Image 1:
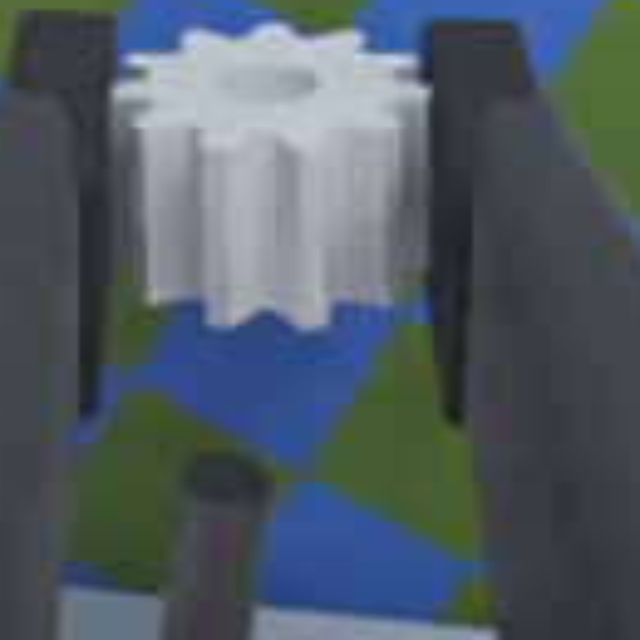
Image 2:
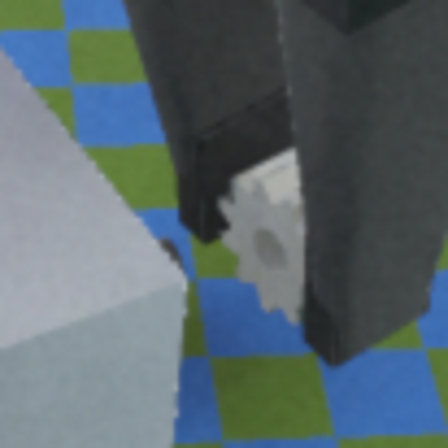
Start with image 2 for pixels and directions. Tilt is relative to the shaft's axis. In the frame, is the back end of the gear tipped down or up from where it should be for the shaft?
up

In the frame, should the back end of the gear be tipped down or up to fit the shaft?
down

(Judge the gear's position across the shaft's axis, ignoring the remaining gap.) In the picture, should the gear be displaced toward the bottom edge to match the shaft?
No

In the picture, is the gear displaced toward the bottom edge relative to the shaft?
Yes

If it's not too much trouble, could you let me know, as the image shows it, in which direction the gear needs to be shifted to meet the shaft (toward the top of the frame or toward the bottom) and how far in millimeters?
Toward the top of the frame, 3.4 mm

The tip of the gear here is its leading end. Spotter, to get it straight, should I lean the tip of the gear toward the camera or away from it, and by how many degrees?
Away from the camera, 5.5°

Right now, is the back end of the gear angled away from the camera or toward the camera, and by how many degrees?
Away from the camera, 5.5 degrees

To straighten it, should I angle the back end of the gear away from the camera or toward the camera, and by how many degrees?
Toward the camera, 5.5 degrees

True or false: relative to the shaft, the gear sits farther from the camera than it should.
True

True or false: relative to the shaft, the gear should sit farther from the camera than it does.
False
